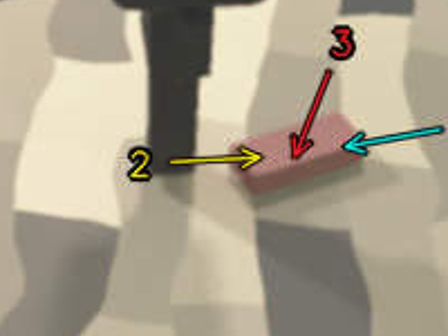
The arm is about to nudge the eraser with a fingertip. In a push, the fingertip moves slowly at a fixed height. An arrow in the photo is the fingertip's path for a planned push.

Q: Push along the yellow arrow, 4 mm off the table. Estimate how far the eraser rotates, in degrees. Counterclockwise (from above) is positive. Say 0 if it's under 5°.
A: 0
